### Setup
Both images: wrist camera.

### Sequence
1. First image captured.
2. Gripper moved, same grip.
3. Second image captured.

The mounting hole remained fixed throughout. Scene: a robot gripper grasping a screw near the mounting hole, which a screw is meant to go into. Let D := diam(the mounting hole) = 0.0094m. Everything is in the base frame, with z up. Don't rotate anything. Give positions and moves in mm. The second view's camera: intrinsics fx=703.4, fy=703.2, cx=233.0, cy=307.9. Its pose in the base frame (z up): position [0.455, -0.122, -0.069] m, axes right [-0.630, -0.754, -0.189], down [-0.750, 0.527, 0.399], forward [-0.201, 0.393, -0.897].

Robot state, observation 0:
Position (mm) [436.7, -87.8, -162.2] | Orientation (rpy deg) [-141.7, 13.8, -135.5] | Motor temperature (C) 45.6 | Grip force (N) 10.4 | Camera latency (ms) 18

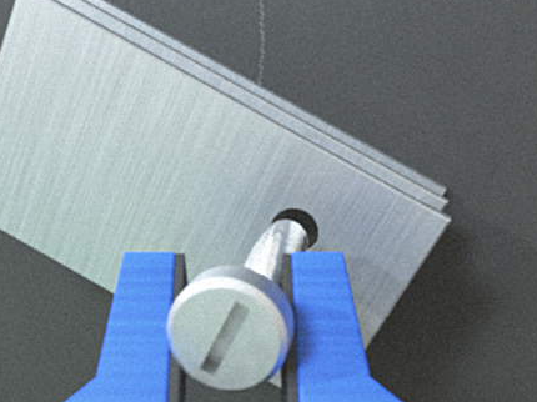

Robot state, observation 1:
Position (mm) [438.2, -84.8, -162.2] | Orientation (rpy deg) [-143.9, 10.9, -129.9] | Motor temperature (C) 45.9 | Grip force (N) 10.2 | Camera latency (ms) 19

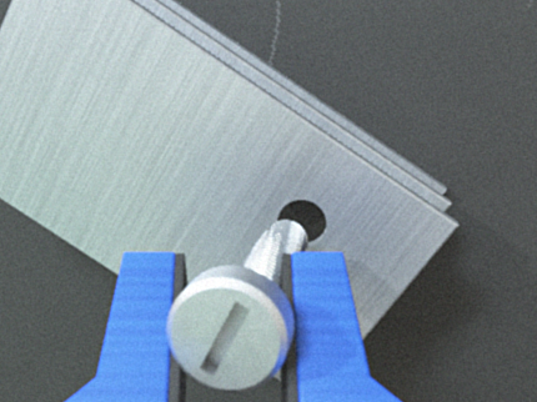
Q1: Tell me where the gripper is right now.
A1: [438.2, -84.8, -162.2]
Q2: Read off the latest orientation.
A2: [-143.9, 10.9, -129.9]
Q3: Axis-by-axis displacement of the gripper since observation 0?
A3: [1.5, 3.0, 0.0]
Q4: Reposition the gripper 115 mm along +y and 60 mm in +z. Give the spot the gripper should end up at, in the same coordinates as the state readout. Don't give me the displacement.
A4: [438.2, 30.2, -102.2]
